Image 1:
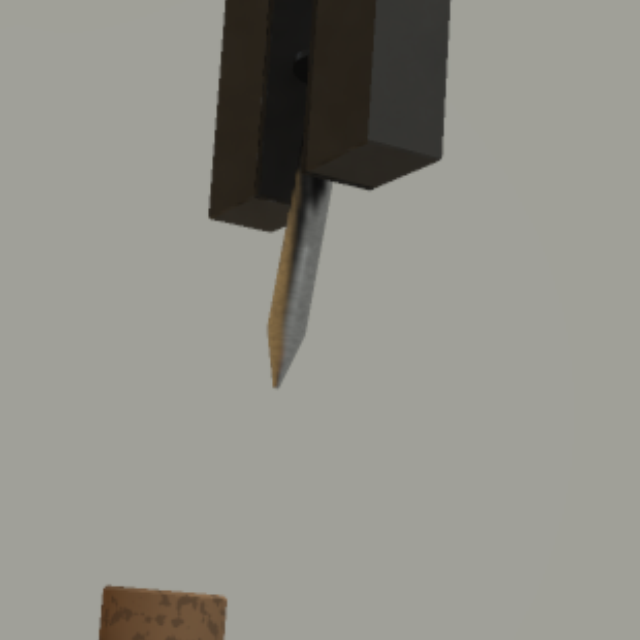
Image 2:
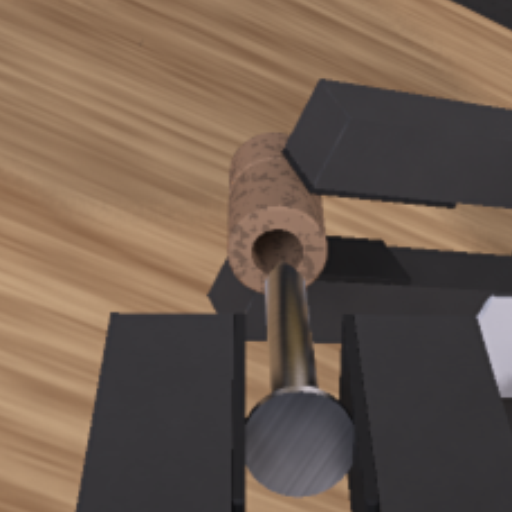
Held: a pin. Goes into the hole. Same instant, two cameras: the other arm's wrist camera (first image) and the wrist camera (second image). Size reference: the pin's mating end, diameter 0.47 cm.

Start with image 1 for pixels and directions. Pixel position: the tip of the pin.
[275, 387]

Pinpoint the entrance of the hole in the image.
[165, 590]

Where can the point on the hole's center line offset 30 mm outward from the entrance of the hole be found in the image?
[186, 330]

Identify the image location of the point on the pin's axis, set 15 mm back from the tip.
[297, 269]

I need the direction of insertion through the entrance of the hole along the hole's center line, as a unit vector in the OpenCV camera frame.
[-0.09, 0.99, -0.14]

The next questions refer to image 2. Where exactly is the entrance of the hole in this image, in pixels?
[277, 252]

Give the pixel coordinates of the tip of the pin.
[282, 262]

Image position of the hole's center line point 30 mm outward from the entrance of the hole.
[282, 377]

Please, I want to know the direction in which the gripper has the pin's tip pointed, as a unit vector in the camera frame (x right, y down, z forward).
[-0.02, -0.19, 0.98]

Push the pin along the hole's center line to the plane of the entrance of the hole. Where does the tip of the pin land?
[278, 170]

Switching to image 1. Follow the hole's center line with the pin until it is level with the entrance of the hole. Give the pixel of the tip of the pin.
[261, 598]

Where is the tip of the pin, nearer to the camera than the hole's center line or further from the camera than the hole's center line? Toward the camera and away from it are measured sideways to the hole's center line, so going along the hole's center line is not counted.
further

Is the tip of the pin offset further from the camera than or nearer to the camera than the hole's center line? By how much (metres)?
0.0061 m further

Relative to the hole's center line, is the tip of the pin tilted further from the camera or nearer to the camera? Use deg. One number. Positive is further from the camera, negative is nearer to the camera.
-3

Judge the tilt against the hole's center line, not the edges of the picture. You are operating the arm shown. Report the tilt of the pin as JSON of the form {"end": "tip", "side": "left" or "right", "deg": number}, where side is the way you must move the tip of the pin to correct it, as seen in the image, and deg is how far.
{"end": "tip", "side": "right", "deg": 6}

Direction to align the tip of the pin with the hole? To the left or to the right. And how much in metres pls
0.0110 m left

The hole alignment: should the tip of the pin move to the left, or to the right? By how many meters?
0.0110 m left
